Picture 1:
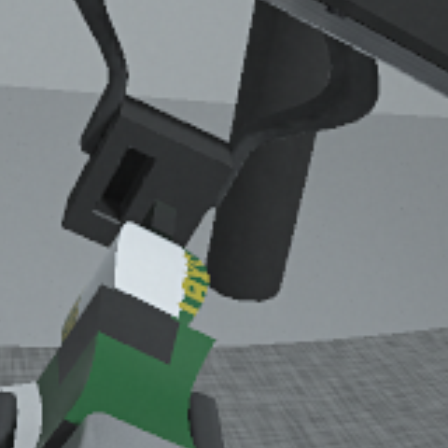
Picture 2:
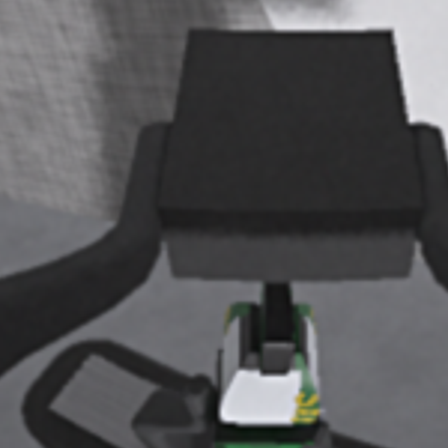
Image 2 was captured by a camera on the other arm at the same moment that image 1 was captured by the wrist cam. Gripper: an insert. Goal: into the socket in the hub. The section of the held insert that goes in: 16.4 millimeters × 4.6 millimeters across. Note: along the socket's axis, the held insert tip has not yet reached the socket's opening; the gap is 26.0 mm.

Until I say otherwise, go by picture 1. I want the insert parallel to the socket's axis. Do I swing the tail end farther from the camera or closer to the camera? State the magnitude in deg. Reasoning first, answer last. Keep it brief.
Tip at [146, 233]
50 mm back along its center line: [116, 396]
If it were straight, that would be at [141, 404]
The difference has a component of 5.7 px closer to the camera
At about 4.97 px/mm, that's 5.7 / 4.97 = 1.1 mm
Its tail end leans asin(1.1 / 50) = 1° that way, so its tip points farther from the camera
=> farther, 1°
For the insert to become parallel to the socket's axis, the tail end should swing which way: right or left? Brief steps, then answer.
Tip at [146, 233]
50 mm back along its center line: [116, 396]
If it were straight, that would be at [141, 404]
The difference has a component of 25.7 px left
At about 7.08 px/mm, that's 25.7 / 7.08 = 3.6 mm
Its tail end leans asin(3.6 / 50) = 4° that way, so its tip points right
=> right
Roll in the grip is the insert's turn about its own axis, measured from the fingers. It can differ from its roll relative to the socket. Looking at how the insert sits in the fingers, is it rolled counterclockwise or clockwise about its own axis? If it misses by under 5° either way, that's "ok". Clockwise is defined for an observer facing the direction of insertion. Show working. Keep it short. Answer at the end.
Across its tip, its midline runs from [137, 229] to [156, 238]
Square in the fingers, that would run from [135, 233] to [157, 234]
So it's rolled about 27° clockwise
=> clockwise
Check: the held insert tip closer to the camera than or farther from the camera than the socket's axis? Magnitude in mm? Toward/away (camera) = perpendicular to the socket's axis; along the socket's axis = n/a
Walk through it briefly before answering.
Picture 1: tip at [146, 233], socket at [123, 186]
Picture 2: tip at [278, 303], socket at [246, 189]
Let g be the gap along the axis, d the offset away from picture 1's camera, and s the offset to the right in picture 1
s ≈ 5.5 mm
In picture 1 it looks 9.3 mm out along the axis: 0.44 g + 0.9 d - 0.03 s = 9.3
In picture 2 it looks 19.7 mm out along the axis: 0.62 g - 0.68 d + 0.38 s = 19.7
Solving: g = 26.0 mm, d = -2.2 mm
=> closer, 2.2 mm
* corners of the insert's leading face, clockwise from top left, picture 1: [155, 199], [175, 209], [137, 266], [119, 257]
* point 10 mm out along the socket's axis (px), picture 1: [122, 205]
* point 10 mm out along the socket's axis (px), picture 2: [249, 228]
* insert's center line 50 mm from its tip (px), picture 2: [262, 409]
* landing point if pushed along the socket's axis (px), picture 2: [276, 212]
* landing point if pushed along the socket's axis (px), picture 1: [147, 179]
